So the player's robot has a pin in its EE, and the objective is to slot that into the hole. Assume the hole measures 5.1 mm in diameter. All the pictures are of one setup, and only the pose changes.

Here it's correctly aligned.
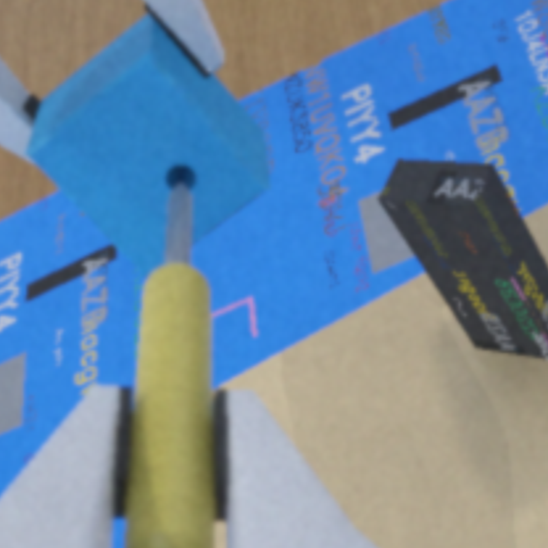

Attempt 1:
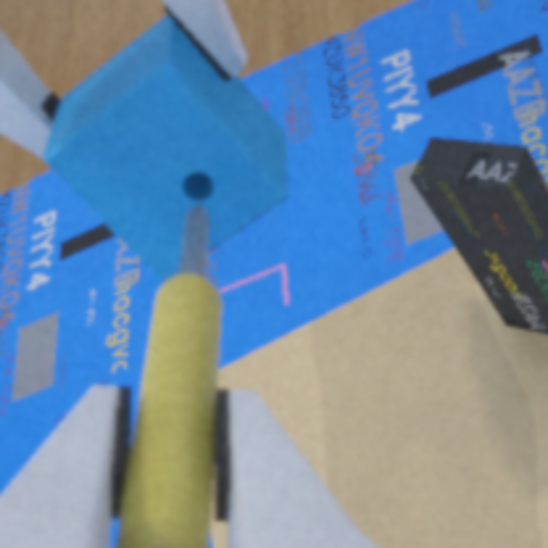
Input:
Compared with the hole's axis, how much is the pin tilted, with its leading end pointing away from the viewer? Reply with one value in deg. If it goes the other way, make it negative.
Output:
+6

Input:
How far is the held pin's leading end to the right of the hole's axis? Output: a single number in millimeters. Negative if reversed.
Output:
+0.4
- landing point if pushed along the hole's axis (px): (199,204)

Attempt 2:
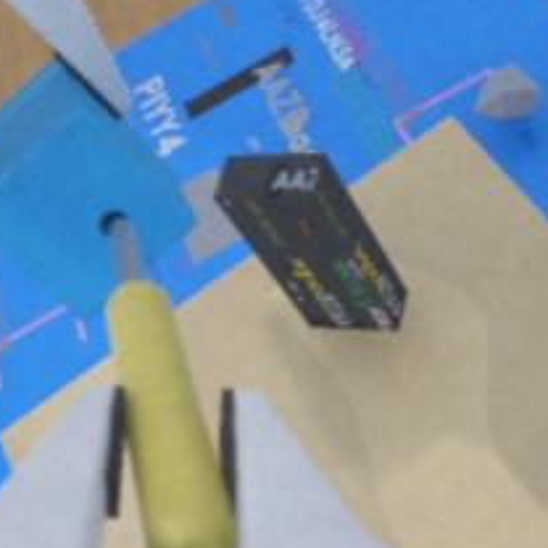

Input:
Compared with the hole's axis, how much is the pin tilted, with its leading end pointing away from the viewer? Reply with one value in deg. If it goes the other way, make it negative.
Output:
+8

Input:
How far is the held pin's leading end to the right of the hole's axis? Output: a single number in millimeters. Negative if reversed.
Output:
+1.0
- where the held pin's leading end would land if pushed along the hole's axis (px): (115,211)

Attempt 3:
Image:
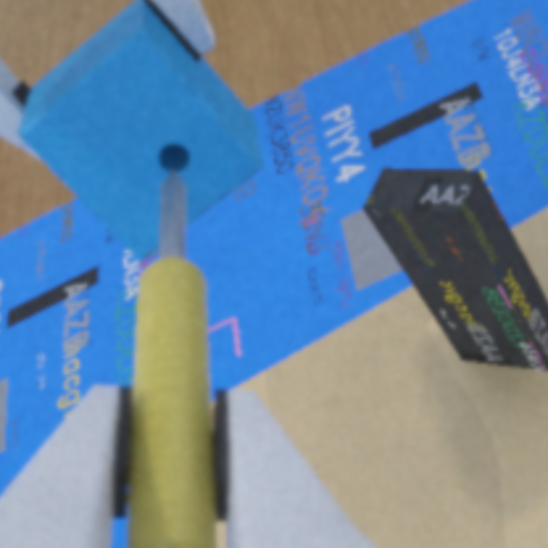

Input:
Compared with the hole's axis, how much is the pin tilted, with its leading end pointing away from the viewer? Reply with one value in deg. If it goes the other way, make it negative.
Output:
-4

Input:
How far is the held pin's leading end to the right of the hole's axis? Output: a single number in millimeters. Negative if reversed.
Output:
-0.1
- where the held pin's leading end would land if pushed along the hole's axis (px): (173,166)

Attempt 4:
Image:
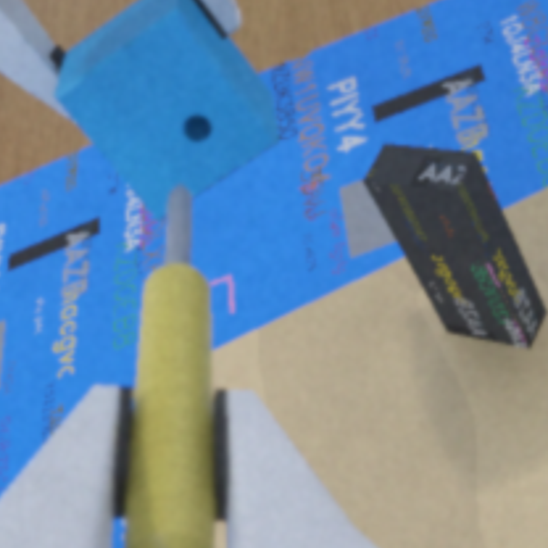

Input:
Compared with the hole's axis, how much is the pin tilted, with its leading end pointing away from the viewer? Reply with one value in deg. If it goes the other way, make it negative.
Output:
0

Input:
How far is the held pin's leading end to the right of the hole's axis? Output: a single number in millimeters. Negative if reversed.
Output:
-2.5
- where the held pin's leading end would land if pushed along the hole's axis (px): (182,138)

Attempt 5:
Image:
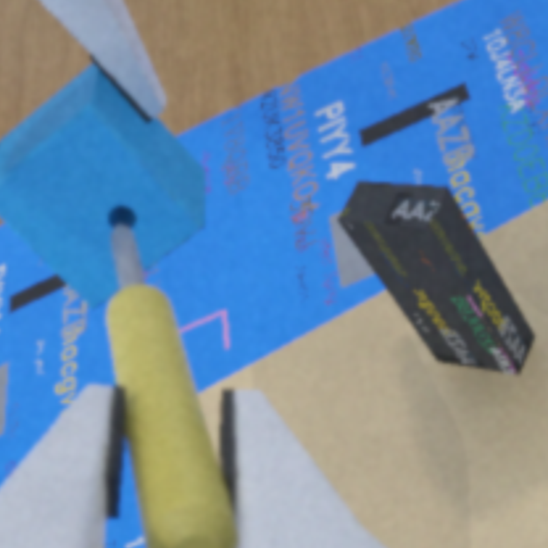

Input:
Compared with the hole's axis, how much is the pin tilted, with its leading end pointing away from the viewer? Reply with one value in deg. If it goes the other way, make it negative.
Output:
+7
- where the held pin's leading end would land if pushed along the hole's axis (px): (124,188)

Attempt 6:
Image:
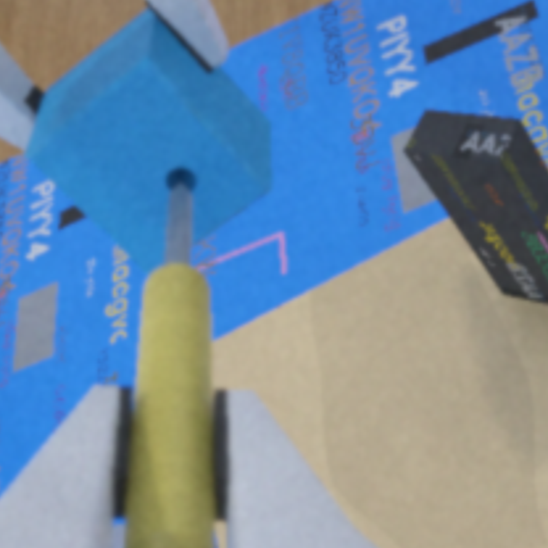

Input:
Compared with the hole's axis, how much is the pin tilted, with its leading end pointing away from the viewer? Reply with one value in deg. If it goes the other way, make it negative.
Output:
+5

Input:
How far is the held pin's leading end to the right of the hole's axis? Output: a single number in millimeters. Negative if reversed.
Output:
0.0
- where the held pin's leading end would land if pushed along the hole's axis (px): (180,183)

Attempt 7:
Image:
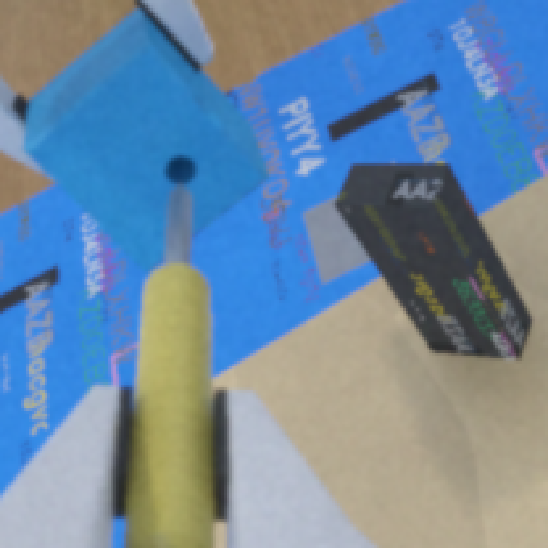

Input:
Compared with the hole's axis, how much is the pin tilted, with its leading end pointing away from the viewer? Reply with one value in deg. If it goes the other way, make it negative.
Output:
-1

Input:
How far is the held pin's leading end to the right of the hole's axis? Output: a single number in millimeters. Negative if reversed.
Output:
-0.4
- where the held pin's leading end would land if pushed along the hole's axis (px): (179,179)
